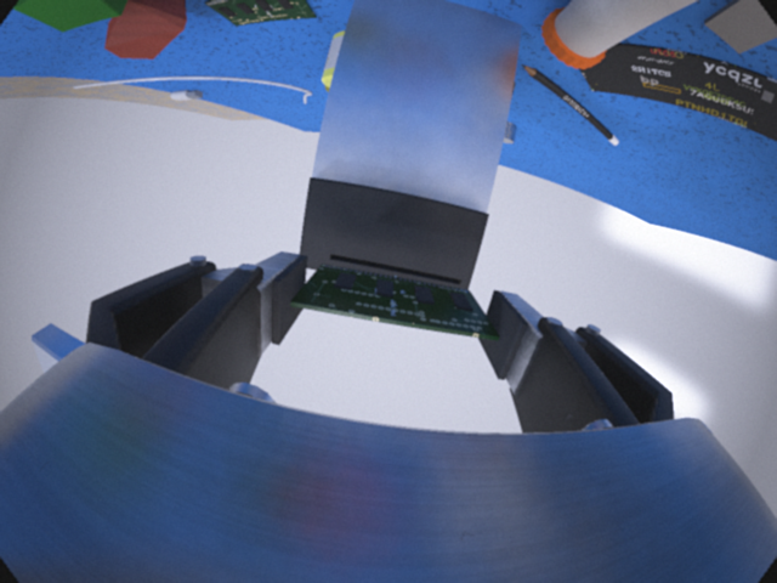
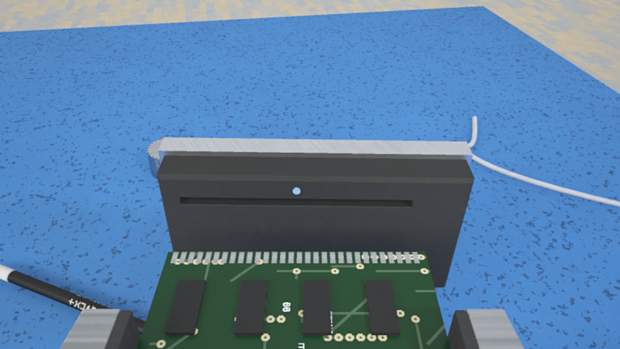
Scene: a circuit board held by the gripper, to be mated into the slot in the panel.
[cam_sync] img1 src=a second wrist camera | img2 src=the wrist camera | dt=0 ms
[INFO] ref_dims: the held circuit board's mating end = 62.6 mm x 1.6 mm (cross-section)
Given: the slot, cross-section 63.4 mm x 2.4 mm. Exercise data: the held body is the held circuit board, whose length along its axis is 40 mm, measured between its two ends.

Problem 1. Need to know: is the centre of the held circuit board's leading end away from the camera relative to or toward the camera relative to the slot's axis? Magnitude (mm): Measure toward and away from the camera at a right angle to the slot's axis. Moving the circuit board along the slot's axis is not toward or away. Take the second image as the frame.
away, 1.2 mm

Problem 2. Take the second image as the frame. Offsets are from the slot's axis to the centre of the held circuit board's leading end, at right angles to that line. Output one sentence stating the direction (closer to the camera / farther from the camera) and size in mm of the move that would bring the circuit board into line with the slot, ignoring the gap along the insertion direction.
Move it 1.2 mm closer to the camera.

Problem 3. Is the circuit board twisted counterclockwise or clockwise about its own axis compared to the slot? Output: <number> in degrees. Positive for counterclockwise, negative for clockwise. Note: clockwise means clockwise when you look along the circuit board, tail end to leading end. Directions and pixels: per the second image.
1

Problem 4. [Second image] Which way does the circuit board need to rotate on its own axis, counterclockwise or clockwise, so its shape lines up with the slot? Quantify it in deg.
clockwise, 1°
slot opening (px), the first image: (396, 269)
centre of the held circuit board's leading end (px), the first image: (396, 278)
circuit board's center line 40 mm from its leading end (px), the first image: (398, 323)
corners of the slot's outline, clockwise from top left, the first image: (331, 254), (460, 279), (459, 284), (330, 259)
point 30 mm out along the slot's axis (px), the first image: (397, 292)
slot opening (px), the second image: (296, 202)
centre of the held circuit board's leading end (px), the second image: (296, 253)
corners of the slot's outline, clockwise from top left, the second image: (180, 197), (412, 200), (410, 207), (181, 204)
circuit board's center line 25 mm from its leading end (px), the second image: (294, 342)
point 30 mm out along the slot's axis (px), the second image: (293, 288)
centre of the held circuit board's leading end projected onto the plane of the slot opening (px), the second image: (298, 206)
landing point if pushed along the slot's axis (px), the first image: (396, 266)

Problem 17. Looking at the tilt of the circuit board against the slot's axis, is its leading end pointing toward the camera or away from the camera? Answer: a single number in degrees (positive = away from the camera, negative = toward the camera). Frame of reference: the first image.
0
